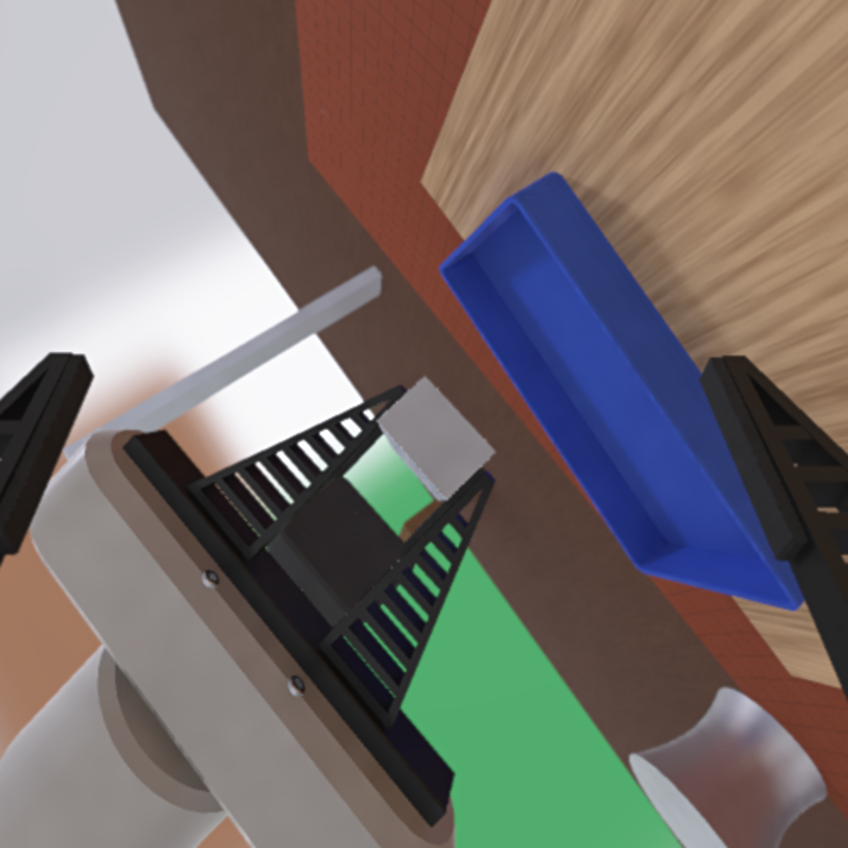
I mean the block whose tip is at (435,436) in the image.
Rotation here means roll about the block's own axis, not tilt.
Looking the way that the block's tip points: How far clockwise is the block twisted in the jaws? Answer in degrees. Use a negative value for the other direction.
-2
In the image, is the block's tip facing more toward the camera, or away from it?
toward
